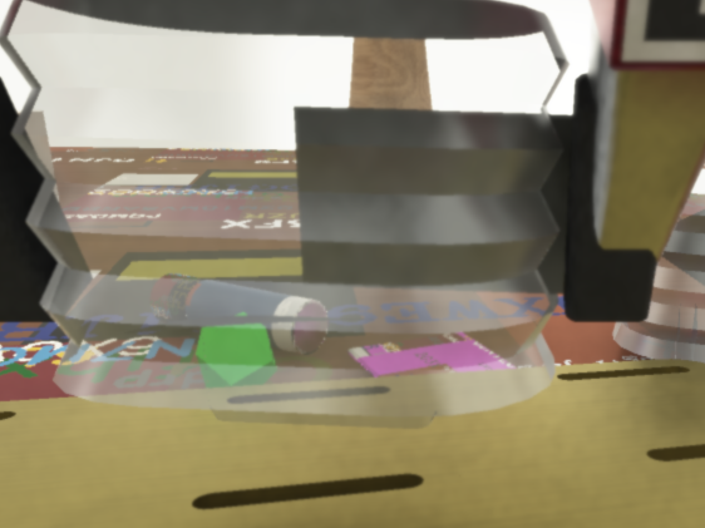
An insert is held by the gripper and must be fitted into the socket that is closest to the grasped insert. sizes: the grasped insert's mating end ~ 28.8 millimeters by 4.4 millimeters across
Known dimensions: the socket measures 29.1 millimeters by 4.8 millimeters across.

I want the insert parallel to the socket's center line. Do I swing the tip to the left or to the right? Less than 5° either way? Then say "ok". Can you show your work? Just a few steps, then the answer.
Tip at (323, 418)
30 mm back along its center line: (311, 177)
If it were straight, that would be at (309, 176)
The difference has a component of 2.0 px to the right
At about 8.92 px/mm, that's 2.0 / 8.92 = 0.2 mm
Its tail end leans asin(0.2 / 30) = 0° that way
Final answer: ok
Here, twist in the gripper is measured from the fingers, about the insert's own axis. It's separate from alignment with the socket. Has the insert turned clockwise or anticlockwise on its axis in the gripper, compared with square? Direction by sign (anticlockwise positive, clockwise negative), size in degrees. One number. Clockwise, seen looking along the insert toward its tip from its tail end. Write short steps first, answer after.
Across its tip, its midline runs from (220, 414) to (428, 422)
Square in the fingers, that would run from (219, 416) to (428, 421)
So it's rolled about 2° clockwise
Final answer: -2
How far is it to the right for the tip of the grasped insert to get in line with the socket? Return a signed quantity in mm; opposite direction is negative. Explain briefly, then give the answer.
Tip at (323, 418), socket at (312, 490)
Gap along the axis ≈ 9.7 mm
Pushed straight in, it lands at (328, 488)
Its miss has a component of 15.9 px to the right
Scale that way ≈ 7.94 px/mm
Offset = 15.9 / 7.94 = 2.0 mm
Final answer: -2.0
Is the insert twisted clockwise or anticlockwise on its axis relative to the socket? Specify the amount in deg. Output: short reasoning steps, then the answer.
Across its tip, its midline runs from (220, 414) to (428, 422)
Matched to the socket, that would run from (212, 426) to (427, 411)
So it's rolled about 17° clockwise
Final answer: clockwise, 17°
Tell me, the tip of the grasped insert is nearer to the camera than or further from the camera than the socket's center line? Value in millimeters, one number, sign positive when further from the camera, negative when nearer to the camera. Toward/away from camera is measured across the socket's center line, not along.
0.1
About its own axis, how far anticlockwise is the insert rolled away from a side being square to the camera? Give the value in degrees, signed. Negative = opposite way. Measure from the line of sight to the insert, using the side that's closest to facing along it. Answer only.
-17
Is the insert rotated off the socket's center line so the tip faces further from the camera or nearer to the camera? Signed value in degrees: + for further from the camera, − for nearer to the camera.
2
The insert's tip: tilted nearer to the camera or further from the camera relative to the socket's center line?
further
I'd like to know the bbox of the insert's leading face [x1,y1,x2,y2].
[213, 408, 430, 429]
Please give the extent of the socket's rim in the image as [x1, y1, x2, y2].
[191, 472, 423, 511]
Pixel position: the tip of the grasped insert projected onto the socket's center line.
(307, 420)
